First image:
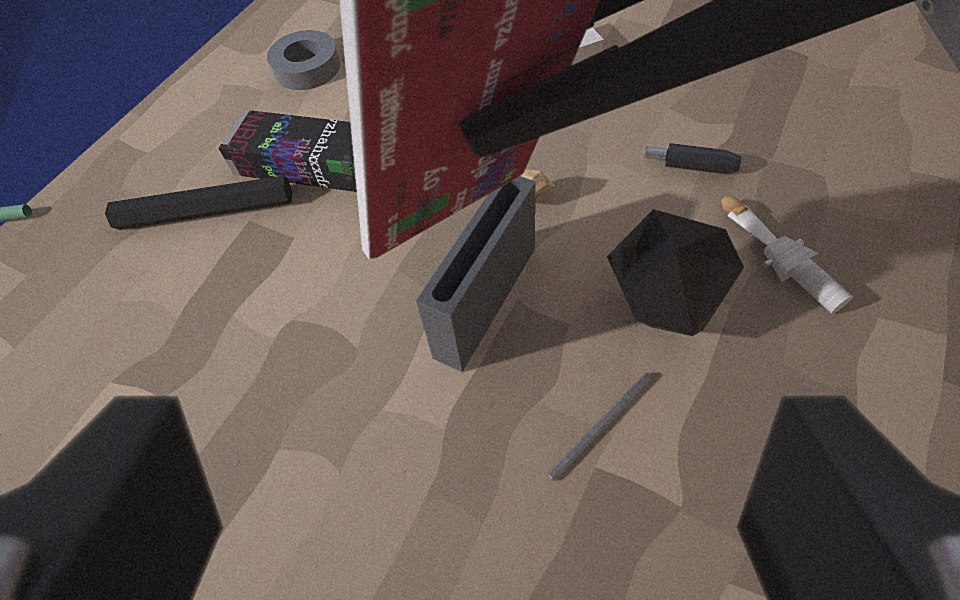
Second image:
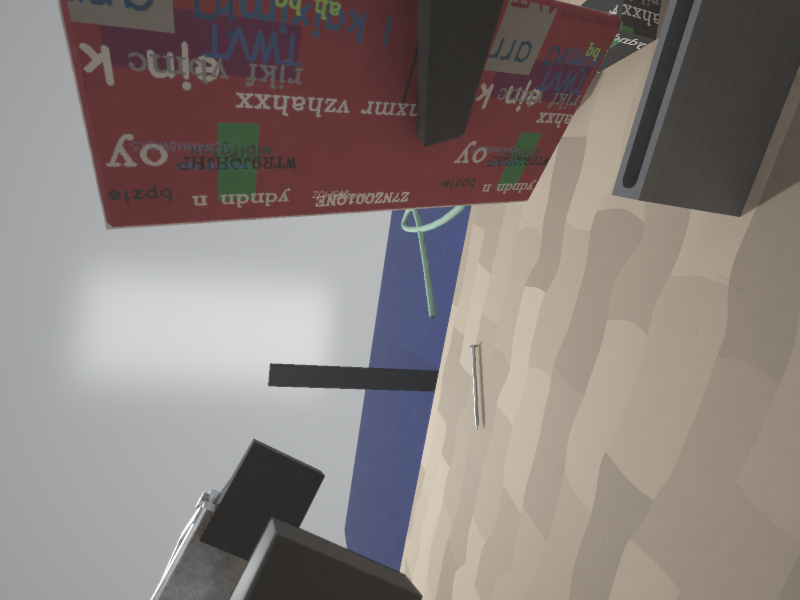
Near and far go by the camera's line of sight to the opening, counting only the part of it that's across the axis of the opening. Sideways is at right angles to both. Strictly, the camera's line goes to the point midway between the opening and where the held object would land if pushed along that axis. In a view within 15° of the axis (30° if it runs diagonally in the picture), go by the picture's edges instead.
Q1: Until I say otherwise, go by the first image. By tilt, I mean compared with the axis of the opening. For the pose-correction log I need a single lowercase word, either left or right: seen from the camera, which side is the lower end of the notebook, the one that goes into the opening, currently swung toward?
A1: left

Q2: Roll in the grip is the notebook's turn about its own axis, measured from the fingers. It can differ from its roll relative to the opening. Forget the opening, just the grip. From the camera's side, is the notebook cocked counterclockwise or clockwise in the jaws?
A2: counterclockwise

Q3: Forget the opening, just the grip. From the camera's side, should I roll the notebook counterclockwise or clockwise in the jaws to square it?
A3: clockwise

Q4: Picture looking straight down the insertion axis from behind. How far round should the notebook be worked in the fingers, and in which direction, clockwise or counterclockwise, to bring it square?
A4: 14° clockwise

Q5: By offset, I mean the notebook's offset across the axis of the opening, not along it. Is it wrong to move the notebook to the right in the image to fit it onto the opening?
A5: No

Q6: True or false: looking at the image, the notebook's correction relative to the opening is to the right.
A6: True

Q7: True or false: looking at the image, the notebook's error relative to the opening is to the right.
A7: False

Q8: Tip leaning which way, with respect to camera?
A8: Away from the camera.

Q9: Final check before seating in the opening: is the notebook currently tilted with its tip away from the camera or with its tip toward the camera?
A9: It is tilted with its tip 17° away from the camera.

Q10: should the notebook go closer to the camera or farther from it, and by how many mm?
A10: farther from the camera, 9.2 mm

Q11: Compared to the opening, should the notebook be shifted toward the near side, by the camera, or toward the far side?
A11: Toward the far side, 9.2 mm.

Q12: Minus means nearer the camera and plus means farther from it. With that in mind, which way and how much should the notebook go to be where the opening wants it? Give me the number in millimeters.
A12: +9.2 mm

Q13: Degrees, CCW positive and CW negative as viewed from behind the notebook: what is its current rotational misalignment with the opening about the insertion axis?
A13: -26°

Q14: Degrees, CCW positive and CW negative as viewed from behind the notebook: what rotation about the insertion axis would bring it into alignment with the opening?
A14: 26°

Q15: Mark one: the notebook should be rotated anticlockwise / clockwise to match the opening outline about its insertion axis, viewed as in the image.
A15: anticlockwise
